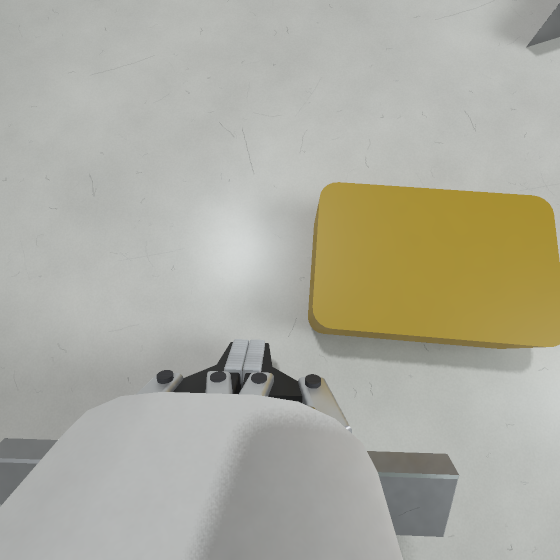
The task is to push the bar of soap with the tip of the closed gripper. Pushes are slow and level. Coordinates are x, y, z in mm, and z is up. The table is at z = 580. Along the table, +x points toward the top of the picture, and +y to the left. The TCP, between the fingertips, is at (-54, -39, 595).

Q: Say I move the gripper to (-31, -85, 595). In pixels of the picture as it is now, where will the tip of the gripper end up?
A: (371, 294)

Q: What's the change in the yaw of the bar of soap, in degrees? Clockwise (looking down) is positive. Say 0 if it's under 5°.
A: 0

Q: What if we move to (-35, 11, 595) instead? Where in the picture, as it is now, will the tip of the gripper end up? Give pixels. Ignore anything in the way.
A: (118, 305)
